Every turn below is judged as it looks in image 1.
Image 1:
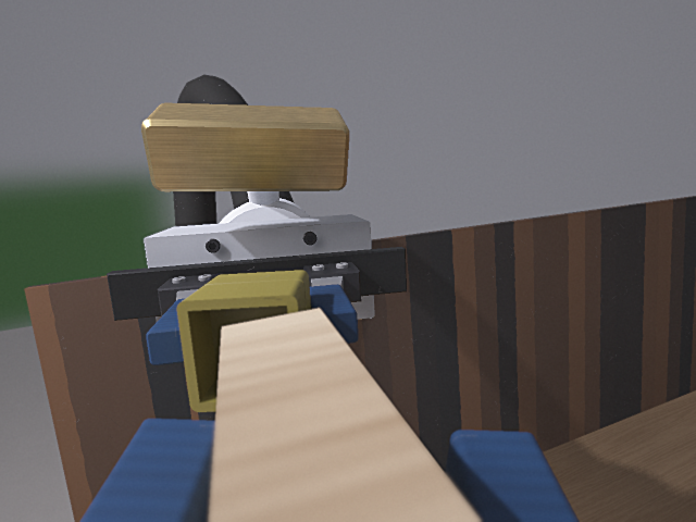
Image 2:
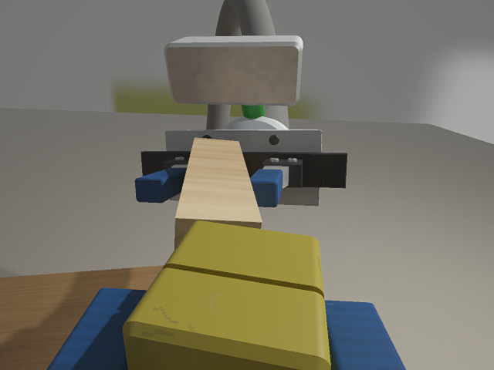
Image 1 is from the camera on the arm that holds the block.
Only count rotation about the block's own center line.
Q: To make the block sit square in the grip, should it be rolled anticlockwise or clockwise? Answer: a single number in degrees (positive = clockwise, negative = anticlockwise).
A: 9
